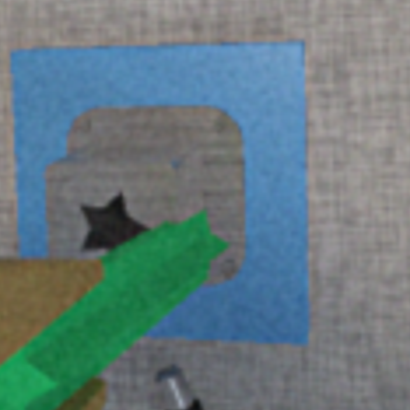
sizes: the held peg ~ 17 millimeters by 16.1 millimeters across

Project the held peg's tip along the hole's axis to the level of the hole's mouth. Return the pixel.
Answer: [201, 232]
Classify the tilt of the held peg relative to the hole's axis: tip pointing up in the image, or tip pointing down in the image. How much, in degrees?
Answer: Down, 3 degrees
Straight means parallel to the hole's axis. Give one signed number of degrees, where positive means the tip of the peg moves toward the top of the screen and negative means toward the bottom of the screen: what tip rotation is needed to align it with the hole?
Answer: 3
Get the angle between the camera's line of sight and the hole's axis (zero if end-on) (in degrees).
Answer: 19 degrees
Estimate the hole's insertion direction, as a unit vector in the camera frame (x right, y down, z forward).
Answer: [0.22, -0.08, 0.97]
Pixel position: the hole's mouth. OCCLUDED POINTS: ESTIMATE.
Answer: [111, 228]
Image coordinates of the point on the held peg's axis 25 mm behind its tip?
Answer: [163, 265]
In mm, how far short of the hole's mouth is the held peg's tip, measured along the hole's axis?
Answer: Hard to tell from this far: roughly 2 to 26 mm. A closer look would help.
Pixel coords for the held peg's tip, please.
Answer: [195, 243]
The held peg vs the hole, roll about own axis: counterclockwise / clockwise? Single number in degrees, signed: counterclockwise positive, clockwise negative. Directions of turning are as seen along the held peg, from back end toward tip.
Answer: +1
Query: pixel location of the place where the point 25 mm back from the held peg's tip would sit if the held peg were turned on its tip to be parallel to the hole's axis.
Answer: [178, 273]
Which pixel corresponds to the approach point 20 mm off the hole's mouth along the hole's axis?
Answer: [91, 248]
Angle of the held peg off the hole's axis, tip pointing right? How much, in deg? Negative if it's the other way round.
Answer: +8
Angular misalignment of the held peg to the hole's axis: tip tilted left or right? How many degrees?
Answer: Right, 8 degrees
